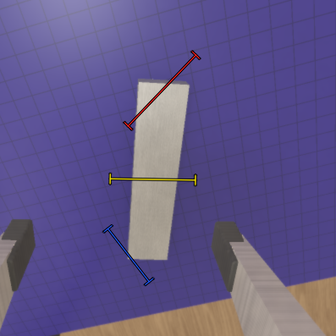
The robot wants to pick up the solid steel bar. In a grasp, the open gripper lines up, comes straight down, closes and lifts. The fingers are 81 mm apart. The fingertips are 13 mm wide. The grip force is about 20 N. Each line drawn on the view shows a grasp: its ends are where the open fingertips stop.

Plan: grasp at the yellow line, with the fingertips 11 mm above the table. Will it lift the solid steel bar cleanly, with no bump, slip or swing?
Yes.
